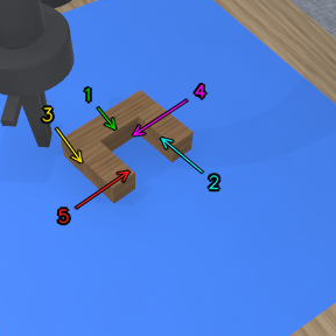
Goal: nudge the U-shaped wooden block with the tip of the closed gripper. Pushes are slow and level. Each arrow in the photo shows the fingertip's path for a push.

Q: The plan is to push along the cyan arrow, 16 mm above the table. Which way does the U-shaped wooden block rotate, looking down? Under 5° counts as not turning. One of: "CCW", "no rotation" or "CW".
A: CCW
